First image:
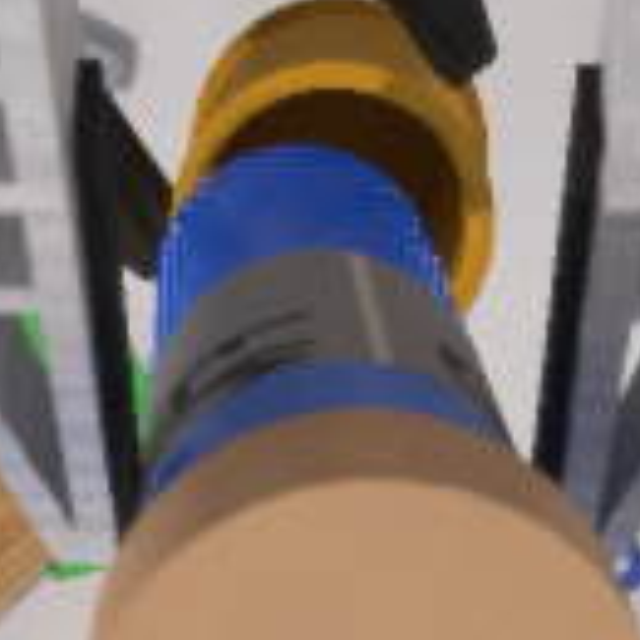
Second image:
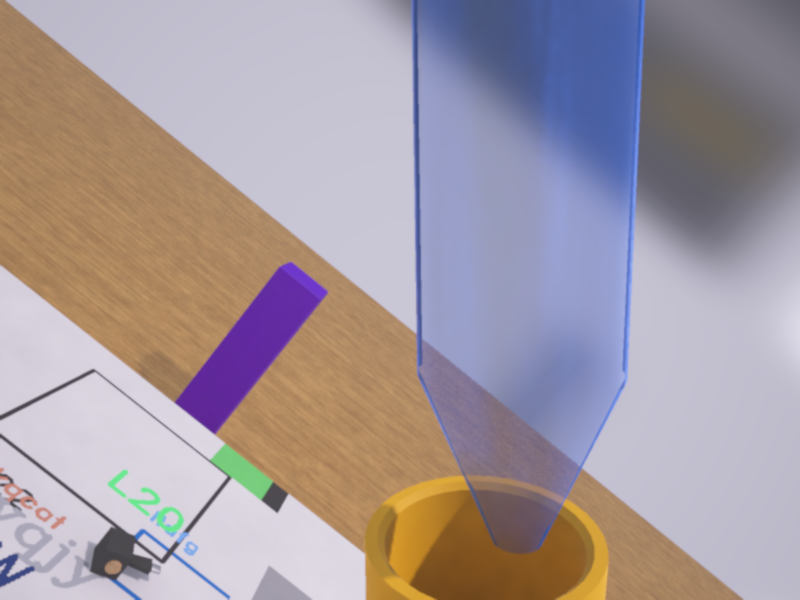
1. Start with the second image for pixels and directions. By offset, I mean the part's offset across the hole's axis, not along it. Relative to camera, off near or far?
Near

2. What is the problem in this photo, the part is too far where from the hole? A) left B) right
B

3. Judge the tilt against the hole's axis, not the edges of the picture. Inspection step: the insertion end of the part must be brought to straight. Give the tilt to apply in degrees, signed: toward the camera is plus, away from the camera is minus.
-4°

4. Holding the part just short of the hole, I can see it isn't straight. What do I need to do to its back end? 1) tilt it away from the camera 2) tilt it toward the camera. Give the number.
2

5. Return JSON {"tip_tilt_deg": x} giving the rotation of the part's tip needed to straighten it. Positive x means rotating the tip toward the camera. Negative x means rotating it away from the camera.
{"tip_tilt_deg": -4}

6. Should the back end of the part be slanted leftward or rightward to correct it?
It should be slanted rightward.
